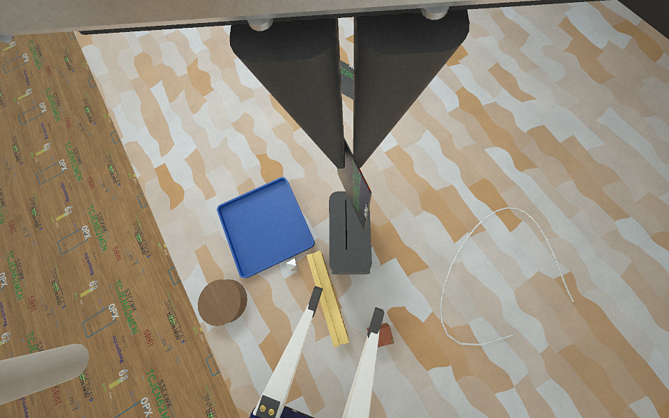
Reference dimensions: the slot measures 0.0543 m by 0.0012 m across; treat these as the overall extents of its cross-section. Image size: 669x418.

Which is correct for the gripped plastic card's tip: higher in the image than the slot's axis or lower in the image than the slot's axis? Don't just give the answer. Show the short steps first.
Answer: Leading end at (351, 201), slot at (346, 224)
Gap along the axis ≈ 68.9 mm
Pushed straight in, it lands at (351, 219)
Its miss has a component of 4.3 px up in the image
Scale that way ≈ 0.91 px/mm
Offset = 4.3 / 0.91 = 4.7 mm
=> higher
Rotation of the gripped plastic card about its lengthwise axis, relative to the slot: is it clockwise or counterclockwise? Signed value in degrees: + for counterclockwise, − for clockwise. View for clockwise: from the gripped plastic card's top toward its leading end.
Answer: 22
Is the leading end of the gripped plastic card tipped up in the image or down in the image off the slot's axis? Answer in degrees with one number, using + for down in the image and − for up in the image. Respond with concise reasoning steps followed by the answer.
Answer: Leading end at (351, 201)
50 mm back along its center line: (349, 176)
If it were straight, that would be at (350, 179)
The difference has a component of 2.9 px up in the image
At about 1.47 px/mm, that's 2.9 / 1.47 = 2.0 mm
Its top leans asin(2.0 / 50) = 2° that way, so its leading end points down in the image
=> 2
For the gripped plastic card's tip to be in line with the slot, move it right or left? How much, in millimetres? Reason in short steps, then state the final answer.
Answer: Leading end at (351, 201), slot at (346, 224)
Gap along the axis ≈ 68.9 mm
Pushed straight in, it lands at (351, 219)
Its miss has a component of 5.0 px right
Scale that way ≈ 0.93 px/mm
Offset = 5.0 / 0.93 = 5.4 mm
=> left, 5.4 mm
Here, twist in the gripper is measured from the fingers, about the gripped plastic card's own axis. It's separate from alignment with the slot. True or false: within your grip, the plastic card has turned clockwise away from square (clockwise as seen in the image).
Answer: False
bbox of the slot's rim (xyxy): [345, 200, 347, 248]
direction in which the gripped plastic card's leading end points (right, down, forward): [0.07, 0.29, 0.95]
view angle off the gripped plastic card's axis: 19°
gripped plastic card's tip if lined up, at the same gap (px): (344, 207)
